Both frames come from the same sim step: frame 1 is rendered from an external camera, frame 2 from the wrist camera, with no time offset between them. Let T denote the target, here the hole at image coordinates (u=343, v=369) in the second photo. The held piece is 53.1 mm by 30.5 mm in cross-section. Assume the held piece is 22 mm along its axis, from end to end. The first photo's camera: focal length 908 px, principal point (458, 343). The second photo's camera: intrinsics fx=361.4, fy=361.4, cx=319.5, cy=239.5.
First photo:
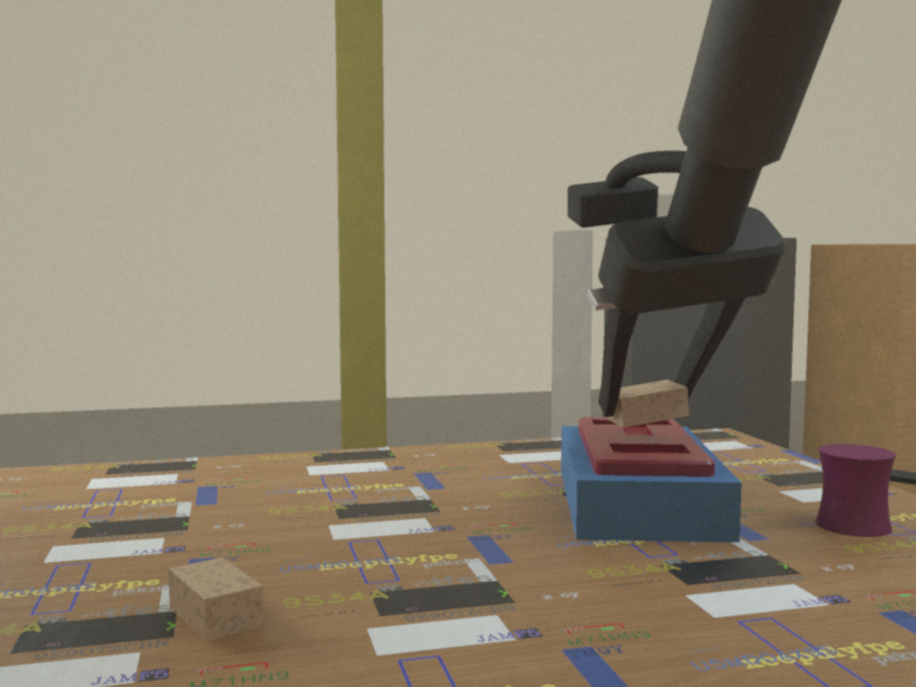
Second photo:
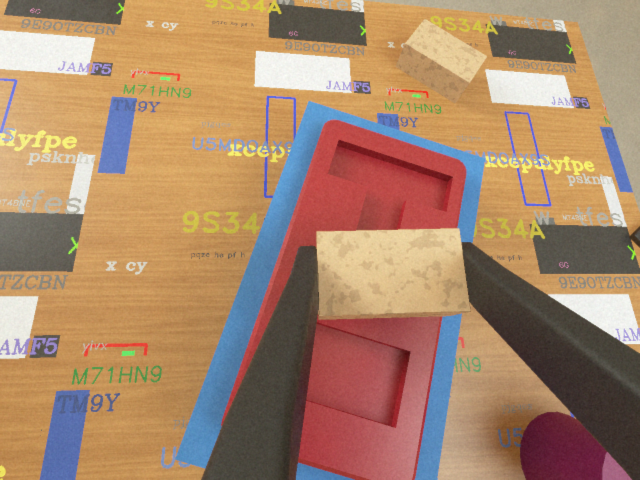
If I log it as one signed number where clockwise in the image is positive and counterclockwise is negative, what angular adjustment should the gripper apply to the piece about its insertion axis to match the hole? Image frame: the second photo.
17.9°

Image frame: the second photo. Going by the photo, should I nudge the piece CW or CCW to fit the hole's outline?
Nudge it 17.9° CW.

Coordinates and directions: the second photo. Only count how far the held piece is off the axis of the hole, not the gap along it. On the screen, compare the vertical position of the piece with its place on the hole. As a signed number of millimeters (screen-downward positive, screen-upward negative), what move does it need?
+35 mm

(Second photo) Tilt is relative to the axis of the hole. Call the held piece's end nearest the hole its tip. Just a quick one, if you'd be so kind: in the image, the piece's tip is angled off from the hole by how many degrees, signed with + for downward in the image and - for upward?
-2.5°

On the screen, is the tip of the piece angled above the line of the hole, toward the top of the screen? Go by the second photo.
Yes

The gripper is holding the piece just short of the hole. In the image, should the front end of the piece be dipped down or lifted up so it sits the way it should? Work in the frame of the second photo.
down

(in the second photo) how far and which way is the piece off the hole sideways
14 mm right

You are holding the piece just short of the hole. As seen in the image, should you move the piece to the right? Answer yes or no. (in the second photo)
No

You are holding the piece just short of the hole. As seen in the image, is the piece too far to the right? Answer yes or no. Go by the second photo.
Yes

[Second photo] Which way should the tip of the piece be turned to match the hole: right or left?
Left

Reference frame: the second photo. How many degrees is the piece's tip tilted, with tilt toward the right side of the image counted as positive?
6.7°

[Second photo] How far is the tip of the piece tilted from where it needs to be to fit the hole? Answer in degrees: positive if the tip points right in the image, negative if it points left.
+6.7°
